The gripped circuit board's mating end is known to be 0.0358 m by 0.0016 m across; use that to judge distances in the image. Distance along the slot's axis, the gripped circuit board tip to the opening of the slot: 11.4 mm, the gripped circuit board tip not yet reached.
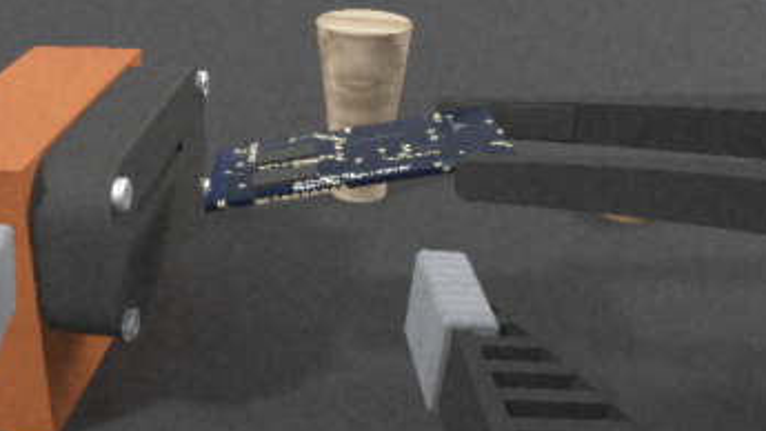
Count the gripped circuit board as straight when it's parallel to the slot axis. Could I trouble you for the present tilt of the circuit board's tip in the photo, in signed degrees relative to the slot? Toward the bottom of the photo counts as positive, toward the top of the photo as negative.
+14°
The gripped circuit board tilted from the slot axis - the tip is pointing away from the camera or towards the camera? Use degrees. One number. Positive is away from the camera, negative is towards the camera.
-3
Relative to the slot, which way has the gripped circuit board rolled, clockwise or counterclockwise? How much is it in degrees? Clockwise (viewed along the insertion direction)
4° clockwise
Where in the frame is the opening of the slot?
[160, 176]
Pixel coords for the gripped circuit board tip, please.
[211, 179]
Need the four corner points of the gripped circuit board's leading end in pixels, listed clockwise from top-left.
[216, 150], [218, 157], [204, 213], [203, 205]
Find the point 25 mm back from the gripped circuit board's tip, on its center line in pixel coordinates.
[325, 160]
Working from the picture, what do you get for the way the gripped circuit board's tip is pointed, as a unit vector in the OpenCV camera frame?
[-0.96, 0.15, 0.22]
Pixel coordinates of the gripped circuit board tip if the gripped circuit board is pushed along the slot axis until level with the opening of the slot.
[160, 175]
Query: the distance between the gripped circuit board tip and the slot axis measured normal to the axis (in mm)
0
